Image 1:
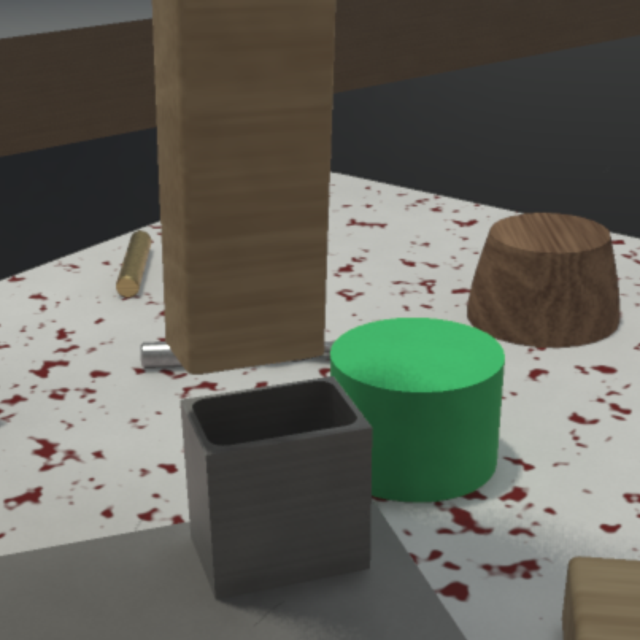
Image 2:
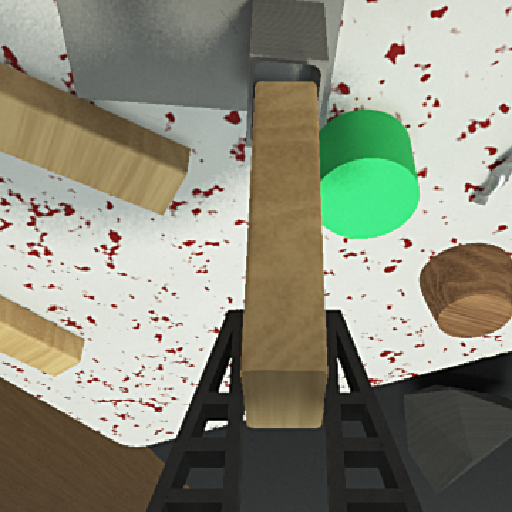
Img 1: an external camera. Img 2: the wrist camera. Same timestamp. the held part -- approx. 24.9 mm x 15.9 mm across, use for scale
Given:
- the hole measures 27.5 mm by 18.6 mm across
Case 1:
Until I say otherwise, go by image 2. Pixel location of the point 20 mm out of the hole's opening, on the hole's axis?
(284, 152)
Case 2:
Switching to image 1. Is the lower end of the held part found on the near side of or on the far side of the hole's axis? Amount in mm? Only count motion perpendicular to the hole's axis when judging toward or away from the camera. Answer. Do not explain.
1.3 mm to the near side
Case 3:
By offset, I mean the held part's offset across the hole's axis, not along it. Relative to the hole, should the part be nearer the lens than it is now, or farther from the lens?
Farther
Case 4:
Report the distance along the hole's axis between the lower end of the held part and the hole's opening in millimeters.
13.7 mm
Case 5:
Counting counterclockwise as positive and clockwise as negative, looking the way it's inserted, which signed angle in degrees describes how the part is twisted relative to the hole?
5°
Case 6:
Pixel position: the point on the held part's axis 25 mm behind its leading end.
(243, 208)
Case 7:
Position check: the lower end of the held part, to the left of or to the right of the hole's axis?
Left
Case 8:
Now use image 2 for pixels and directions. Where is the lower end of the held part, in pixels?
(285, 122)
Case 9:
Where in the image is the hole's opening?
(284, 107)
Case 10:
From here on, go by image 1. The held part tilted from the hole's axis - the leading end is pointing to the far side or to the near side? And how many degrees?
0 degrees
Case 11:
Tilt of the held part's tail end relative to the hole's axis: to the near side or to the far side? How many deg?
0 degrees
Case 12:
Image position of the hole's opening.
(273, 411)
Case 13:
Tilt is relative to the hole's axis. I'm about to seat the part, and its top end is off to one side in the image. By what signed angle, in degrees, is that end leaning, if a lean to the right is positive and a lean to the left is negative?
2°
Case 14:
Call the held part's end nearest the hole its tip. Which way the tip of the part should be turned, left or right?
It should be turned to the right.
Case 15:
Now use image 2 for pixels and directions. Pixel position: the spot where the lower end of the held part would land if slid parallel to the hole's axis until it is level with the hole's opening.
(285, 92)
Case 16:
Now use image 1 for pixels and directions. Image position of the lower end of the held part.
(244, 347)
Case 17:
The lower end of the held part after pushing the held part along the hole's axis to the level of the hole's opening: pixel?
(247, 416)
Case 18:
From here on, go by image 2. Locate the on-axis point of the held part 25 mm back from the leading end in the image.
(285, 188)
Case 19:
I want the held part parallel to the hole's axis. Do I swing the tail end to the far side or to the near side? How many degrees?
2 degrees to the near side
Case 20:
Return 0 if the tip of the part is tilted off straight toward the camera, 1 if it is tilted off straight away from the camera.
0
